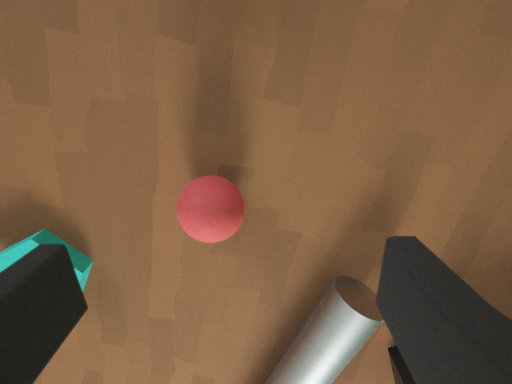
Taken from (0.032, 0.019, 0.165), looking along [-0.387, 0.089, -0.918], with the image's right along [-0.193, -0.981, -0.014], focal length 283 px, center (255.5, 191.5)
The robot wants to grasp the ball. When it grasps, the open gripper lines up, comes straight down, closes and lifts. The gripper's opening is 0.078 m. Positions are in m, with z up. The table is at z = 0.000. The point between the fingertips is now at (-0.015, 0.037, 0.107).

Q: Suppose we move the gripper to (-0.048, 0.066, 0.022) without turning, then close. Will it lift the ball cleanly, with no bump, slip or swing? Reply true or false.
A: true

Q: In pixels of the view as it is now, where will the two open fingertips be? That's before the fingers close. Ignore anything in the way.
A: (141, 232) and (274, 229)

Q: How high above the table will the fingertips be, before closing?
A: 0.022 m

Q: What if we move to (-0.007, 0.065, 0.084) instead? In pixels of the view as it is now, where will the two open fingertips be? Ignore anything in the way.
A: (27, 228) and (263, 222)

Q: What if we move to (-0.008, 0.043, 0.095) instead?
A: (71, 238) and (340, 231)
